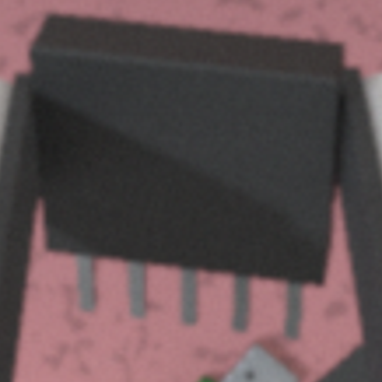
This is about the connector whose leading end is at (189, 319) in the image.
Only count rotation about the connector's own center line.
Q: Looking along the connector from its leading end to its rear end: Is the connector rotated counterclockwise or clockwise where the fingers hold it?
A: Counterclockwise
